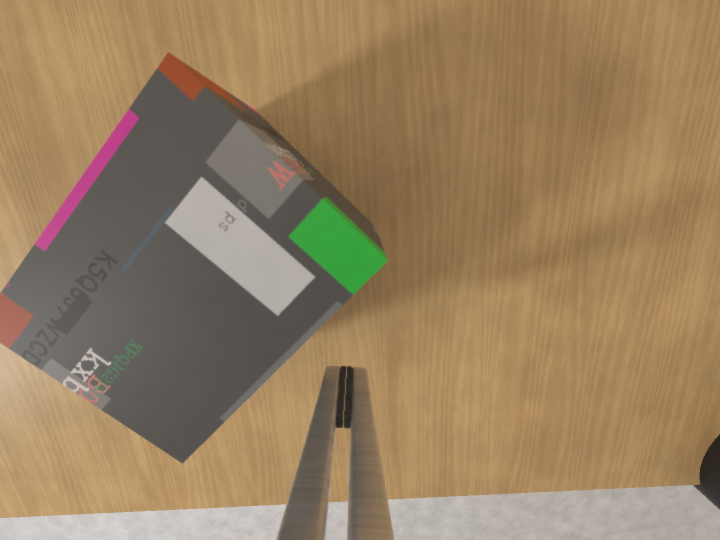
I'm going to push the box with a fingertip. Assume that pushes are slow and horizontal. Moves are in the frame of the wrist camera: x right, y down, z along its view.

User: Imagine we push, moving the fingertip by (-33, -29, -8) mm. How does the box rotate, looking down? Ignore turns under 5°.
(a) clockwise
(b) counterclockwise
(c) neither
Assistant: c
